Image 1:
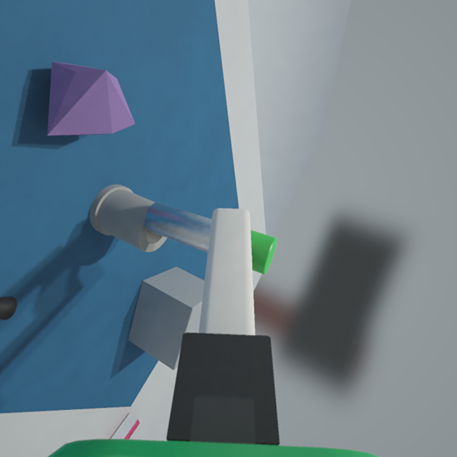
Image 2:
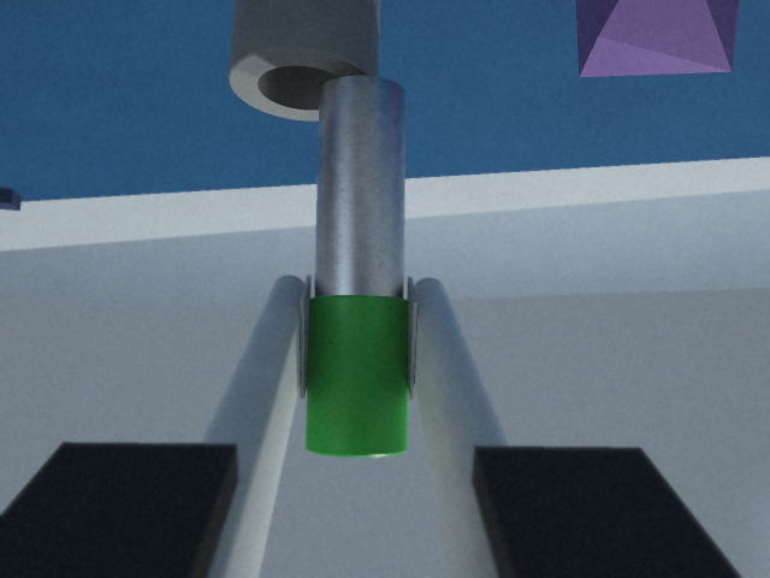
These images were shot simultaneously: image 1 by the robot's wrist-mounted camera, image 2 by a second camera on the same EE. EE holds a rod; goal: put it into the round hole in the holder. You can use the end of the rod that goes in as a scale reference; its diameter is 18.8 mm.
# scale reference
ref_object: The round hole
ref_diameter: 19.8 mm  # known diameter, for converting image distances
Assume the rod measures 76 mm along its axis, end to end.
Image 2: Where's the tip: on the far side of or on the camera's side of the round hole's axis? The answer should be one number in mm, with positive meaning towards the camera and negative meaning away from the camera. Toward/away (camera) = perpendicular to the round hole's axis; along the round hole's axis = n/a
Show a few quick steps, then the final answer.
Image 2: tip at x=362, y=93, round hole at x=303, y=89
Image 1: tip at x=154, y=216, round hole at x=157, y=229
Let g be the gap along the axis, d the offset away from image 2's camera, and s the offset to the right in image 2
s ≈ 12.9 mm
In image 2 it looks -0.3 mm out along the axis: 0.89 g + 0.46 d - 0.02 s = -0.3
In image 1 it looks -6.5 mm across the axis (down is positive): -0.77 d - 0.64 s = -6.5
Solving: g = 1.1 mm, d = -2.3 mm
Final answer: 2.3
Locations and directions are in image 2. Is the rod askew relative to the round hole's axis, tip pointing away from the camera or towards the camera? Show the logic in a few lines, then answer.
If it were straight, the rod would be seen about 63° from end-on
It's seen about 68° from end-on
Its back end leans 68 - 63 = 5° away from the camera, so its tip points towards the camera
Final answer: Towards
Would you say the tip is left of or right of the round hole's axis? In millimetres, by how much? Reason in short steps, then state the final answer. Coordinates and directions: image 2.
Tip at x=362, y=93, round hole at x=303, y=89
Gap along the axis ≈ 1.2 mm
Pushed straight in, it lands at x=363, y=88
Its miss has a component of 59.4 px right
Scale that way ≈ 4.6 px/mm
Offset = 59.4 / 4.6 = 12.9 mm
Final answer: Right, 12.9 mm
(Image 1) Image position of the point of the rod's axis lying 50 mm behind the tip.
x=227, y=241
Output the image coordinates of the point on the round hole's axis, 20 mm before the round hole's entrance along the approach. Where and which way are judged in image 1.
x=182, y=241
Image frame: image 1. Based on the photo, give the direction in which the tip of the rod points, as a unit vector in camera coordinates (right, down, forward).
[-0.91, -0.29, 0.29]
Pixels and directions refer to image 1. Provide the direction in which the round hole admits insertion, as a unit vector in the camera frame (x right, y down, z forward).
[-0.87, -0.36, 0.33]
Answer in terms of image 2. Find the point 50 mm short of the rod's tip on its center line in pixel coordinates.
x=358, y=324
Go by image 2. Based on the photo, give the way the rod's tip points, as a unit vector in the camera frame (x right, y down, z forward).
[0.01, -0.99, 0.10]
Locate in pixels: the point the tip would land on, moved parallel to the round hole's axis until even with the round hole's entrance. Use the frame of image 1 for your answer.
x=152, y=216
